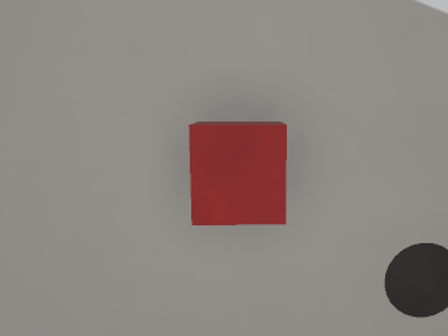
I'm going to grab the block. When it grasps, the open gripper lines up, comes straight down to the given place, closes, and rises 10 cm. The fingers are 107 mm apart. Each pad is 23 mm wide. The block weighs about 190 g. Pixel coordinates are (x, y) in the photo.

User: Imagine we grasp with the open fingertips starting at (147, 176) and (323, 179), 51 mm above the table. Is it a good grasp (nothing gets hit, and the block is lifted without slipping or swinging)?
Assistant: Yes.
